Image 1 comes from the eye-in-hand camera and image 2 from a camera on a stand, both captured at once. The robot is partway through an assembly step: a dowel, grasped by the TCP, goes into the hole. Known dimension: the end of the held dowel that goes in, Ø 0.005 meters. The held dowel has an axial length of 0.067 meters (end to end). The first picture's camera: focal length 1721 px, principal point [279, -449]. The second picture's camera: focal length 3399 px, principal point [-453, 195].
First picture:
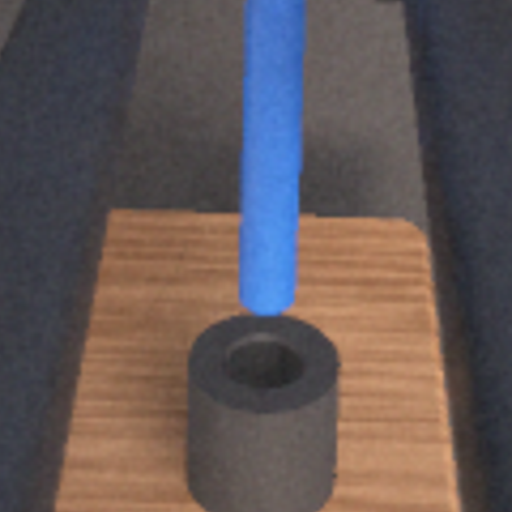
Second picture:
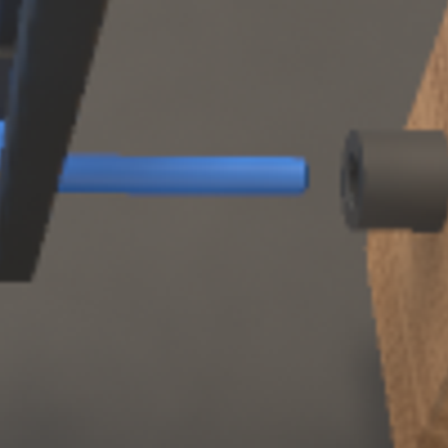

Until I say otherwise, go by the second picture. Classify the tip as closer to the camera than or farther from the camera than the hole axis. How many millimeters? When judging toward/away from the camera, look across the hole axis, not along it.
Closer, 0.4 mm
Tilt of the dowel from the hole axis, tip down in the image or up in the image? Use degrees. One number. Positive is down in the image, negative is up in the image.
0
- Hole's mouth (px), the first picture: [264, 360]
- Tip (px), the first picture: [266, 303]
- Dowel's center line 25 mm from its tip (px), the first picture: [274, 38]
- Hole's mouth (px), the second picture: [352, 179]
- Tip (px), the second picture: [306, 177]
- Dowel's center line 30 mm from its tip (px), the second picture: [76, 174]
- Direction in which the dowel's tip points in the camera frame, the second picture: [1.00, 0.01, -0.01]
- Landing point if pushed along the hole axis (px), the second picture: [353, 177]
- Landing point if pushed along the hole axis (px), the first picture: [264, 364]
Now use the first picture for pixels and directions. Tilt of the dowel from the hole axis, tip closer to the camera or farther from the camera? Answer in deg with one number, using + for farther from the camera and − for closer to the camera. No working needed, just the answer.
0
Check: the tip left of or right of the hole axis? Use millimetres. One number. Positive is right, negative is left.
0.0
